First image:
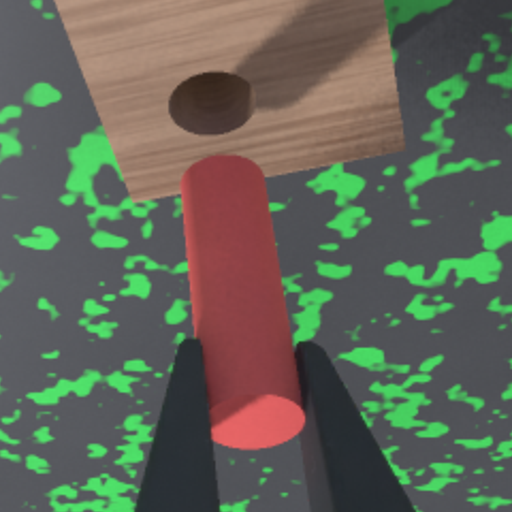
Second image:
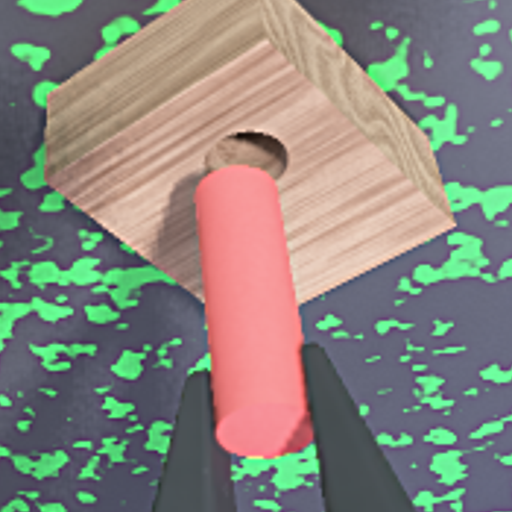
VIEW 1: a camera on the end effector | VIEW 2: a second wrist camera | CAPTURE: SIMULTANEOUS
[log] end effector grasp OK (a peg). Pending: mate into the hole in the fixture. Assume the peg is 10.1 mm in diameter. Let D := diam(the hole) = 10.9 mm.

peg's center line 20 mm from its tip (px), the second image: (253, 330)
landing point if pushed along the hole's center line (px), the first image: (215, 129)
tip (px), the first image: (222, 183)
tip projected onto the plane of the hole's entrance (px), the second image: (229, 142)
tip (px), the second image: (236, 195)
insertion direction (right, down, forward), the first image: [0.01, -0.67, 0.74]
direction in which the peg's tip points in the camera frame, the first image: [0.01, -0.67, 0.74]
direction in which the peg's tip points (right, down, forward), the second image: [0.02, -0.67, 0.74]
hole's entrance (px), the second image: (246, 162)
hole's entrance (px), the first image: (212, 104)

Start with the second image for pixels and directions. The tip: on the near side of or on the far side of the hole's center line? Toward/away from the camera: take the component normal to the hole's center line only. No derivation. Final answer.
near side

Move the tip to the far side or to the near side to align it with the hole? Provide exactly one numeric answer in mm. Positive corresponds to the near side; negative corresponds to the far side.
-4.0
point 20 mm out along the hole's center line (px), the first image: (228, 228)

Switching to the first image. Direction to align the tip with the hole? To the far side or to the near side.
near side

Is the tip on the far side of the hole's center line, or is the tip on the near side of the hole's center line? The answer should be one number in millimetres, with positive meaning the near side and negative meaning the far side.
-4.4
